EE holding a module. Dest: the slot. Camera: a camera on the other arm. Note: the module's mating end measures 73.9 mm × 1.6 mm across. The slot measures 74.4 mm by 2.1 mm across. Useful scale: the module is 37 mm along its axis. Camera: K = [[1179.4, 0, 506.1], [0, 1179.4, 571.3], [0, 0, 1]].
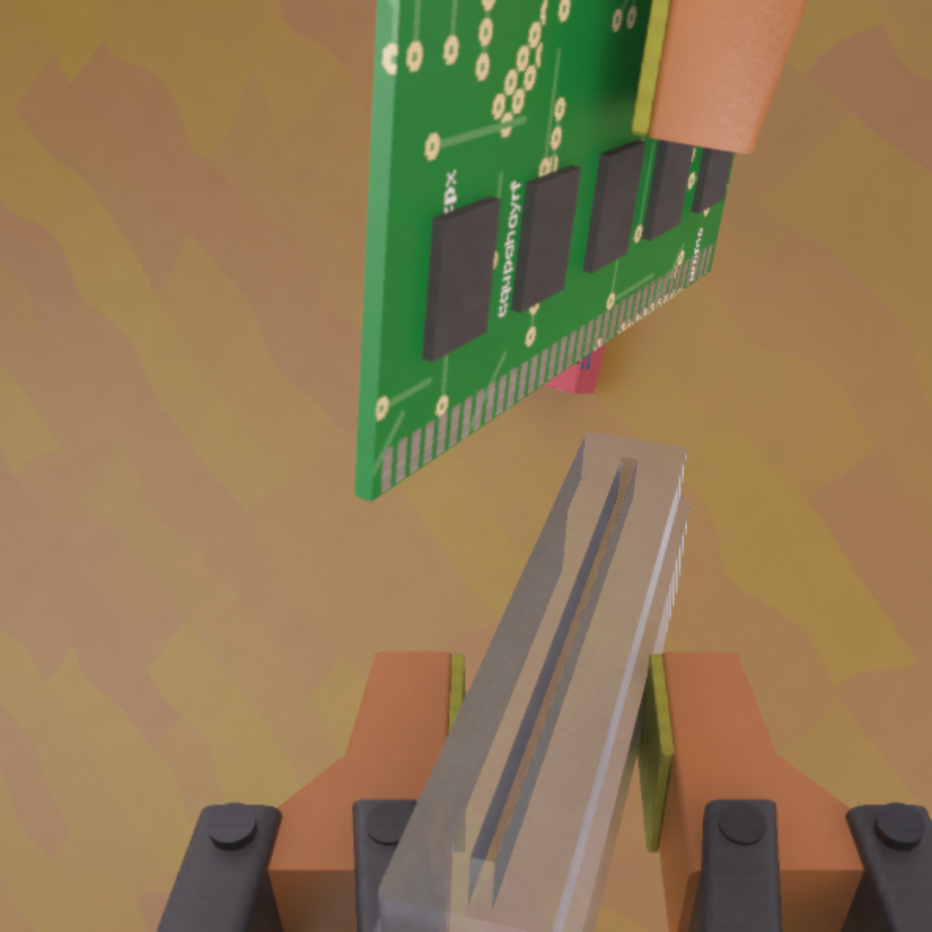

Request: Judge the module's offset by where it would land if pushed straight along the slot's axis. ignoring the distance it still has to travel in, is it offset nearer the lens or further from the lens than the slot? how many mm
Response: further from the lens, 6.8 mm
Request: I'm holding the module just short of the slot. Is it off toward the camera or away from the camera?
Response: It's off away from the camera.
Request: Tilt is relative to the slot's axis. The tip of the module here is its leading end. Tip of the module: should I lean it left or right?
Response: Right.
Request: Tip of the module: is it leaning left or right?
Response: Left.
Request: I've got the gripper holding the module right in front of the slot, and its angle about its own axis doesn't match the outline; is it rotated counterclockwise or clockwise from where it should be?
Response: It's rotated 14.5° clockwise from where it should be.
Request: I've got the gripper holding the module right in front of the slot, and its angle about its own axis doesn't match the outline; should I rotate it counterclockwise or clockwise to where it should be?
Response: Rotate it 14.5° counterclockwise.
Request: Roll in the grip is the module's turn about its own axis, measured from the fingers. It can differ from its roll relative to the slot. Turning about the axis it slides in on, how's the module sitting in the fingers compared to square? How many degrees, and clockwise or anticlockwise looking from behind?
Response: 14.5 degrees clockwise
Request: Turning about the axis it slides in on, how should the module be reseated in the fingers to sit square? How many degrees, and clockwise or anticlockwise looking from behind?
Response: 14.5 degrees anticlockwise
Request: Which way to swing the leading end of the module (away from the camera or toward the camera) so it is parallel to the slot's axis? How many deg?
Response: Away, 0.4°
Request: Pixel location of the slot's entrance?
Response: [574, 610]
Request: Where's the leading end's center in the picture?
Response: [574, 358]
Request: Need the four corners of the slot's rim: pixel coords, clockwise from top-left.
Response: [620, 460], [636, 463], [498, 852], [473, 847]
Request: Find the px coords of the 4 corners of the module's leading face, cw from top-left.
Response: [365, 489], [693, 272], [705, 276], [382, 496]
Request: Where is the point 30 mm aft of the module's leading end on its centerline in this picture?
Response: [623, 34]
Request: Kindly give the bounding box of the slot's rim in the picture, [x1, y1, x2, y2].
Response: [473, 460, 636, 852]
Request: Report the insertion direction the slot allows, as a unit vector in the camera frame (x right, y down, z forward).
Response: [-0.05, 0.84, 0.54]
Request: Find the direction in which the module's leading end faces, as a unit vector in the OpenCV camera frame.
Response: [-0.11, 0.83, 0.54]
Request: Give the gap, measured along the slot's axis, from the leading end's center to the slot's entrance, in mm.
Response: 25.7 mm
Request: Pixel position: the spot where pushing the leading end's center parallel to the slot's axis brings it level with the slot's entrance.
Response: [555, 573]
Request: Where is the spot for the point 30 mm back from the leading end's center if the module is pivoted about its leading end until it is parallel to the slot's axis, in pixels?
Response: [602, 32]
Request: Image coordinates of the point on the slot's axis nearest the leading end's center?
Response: [595, 388]
